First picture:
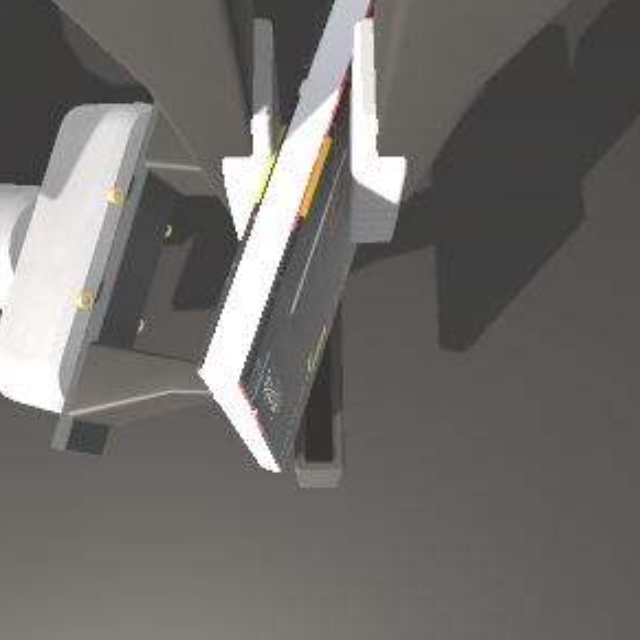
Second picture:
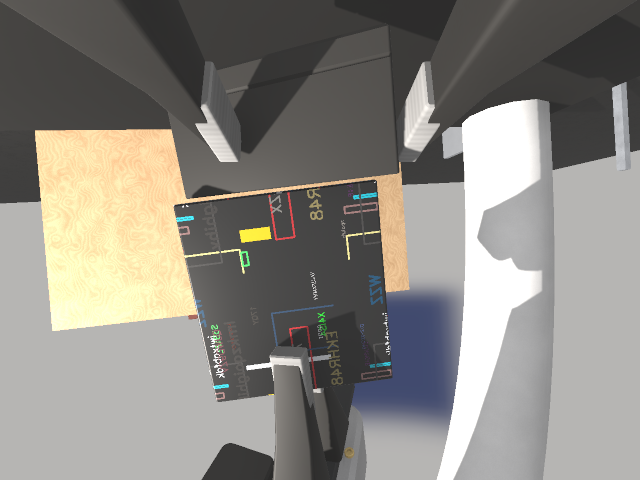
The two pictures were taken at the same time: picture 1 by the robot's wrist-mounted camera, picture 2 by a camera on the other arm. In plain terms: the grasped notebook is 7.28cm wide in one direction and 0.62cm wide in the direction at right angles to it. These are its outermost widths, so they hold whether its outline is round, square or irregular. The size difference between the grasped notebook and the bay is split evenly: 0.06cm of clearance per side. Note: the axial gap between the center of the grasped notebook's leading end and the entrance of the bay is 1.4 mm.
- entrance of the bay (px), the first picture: [318, 314]
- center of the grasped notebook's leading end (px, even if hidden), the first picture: [317, 328]
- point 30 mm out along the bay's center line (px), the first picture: [318, 260]
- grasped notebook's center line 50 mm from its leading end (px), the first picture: [317, 227]
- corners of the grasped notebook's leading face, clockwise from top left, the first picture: [349, 198], [368, 203], [281, 472], [261, 465]
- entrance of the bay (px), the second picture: [286, 186]
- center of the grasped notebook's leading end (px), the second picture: [276, 191]
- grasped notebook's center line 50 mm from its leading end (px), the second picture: [295, 318]
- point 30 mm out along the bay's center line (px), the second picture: [297, 266]
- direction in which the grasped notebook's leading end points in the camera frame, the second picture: [-0.12, -0.97, -0.20]
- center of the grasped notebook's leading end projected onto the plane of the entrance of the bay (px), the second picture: [275, 188]
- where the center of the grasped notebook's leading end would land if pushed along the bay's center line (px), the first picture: [317, 330]

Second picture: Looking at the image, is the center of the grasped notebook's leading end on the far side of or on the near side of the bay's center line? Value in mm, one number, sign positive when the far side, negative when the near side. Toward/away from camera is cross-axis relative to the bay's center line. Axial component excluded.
1.4

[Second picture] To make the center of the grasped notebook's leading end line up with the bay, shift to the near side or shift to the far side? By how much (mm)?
near side, 1.4 mm

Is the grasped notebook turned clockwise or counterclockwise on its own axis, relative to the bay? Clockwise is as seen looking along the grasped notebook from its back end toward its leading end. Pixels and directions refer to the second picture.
clockwise

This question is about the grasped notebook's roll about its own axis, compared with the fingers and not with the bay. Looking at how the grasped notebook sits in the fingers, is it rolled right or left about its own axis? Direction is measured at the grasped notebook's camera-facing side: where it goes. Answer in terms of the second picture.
right
